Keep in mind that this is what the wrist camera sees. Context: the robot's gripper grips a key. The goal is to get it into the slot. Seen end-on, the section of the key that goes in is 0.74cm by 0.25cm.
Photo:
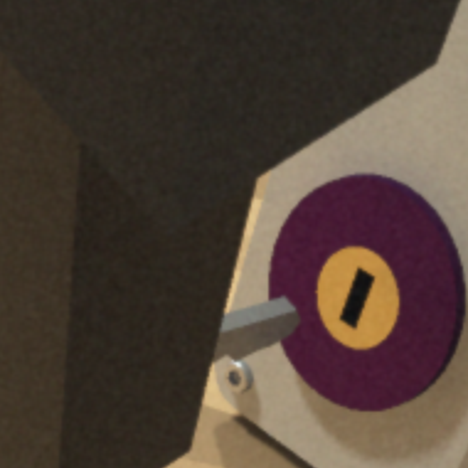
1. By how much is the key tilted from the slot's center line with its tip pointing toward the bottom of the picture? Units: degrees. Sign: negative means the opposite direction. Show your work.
Tip at (290, 320)
10 mm back along its center line: (240, 335)
If it were straight, that would be at (239, 339)
The difference has a component of 3.5 px toward the top of the picture
At about 8.12 px/mm, that's 3.5 / 8.12 = 0.4 mm
Its back end leans asin(0.4 / 10) = 2° that way, so its tip points toward the bottom of the picture
Answer: 2

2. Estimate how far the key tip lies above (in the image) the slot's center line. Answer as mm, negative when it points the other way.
0.4

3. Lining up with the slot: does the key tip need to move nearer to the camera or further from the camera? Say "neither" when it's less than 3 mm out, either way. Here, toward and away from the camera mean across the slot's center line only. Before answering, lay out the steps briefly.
Tip at (290, 320), slot at (357, 298)
Gap along the axis ≈ 12.8 mm
Pushed straight in, it lands at (351, 297)
Its miss has a component of 5.1 px further from the camera
Scale that way ≈ 6.08 px/mm
Offset = 5.1 / 6.08 = 0.8 mm
Answer: neither

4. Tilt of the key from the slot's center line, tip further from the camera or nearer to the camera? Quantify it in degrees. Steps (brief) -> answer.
If it were straight, the key would be seen about 41° from end-on
It's seen about 39° from end-on
Its back end leans 41 - 39 = 2° nearer to the camera, so its tip points further from the camera
Answer: 2° further

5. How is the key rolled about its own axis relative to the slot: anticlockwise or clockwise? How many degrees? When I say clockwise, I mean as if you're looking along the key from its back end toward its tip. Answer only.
15° clockwise

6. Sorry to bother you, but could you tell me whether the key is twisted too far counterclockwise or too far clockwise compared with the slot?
Clockwise
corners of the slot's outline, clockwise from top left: (358, 266), (375, 277), (355, 330), (339, 319)
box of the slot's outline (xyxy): [339, 266, 375, 330]
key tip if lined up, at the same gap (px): (296, 321)
